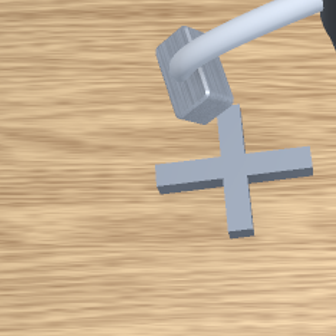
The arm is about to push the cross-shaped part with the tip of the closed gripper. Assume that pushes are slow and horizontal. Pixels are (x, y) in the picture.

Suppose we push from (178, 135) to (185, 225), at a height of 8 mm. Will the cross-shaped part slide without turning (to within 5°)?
No
